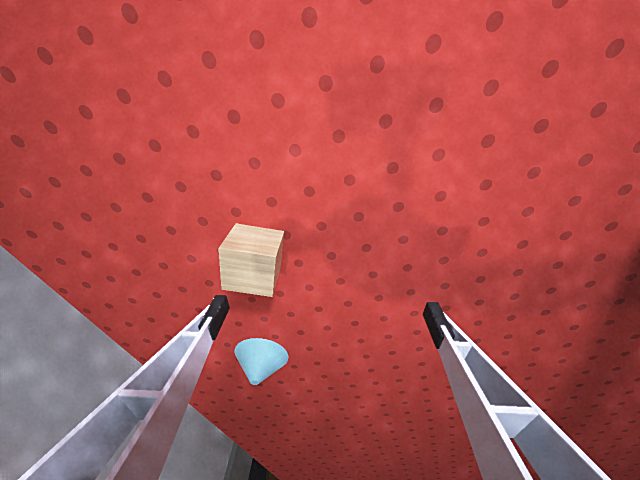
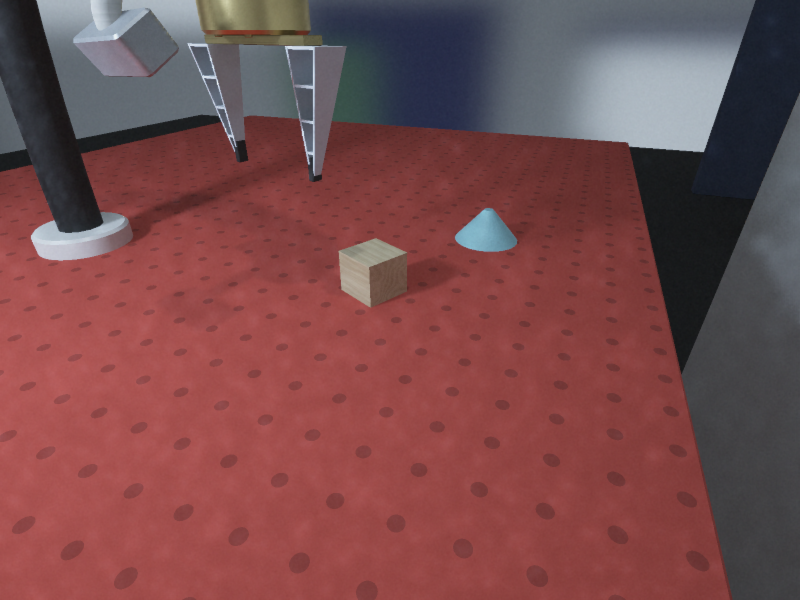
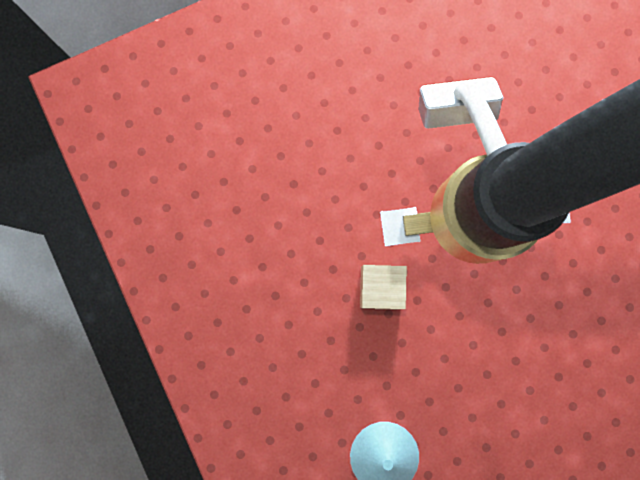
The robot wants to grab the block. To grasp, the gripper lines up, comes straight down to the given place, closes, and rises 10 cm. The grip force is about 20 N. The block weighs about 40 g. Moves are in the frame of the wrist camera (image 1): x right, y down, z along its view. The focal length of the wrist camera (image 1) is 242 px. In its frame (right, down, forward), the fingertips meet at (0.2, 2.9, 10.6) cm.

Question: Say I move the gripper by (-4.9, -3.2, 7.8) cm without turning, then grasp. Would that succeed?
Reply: No.

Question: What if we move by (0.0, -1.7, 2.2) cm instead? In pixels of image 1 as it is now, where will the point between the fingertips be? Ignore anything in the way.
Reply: (324, 261)

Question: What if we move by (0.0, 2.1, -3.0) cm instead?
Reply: (327, 395)
